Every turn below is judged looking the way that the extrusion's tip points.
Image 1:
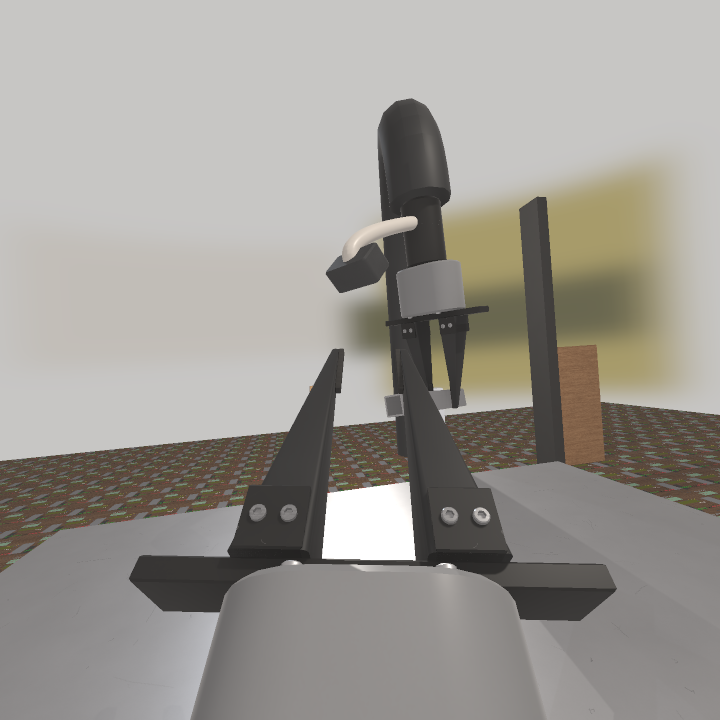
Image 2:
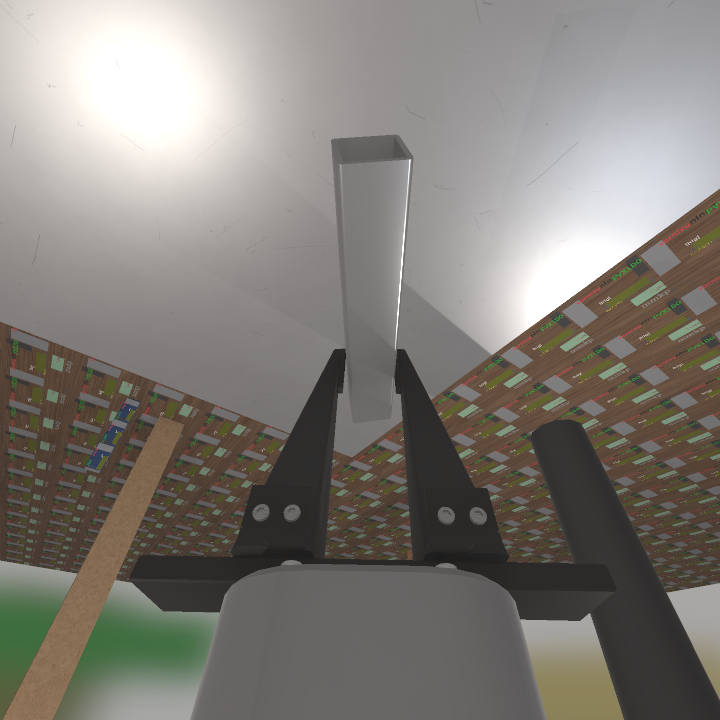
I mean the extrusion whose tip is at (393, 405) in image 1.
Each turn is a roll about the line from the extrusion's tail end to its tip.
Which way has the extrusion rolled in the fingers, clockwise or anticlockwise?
Clockwise
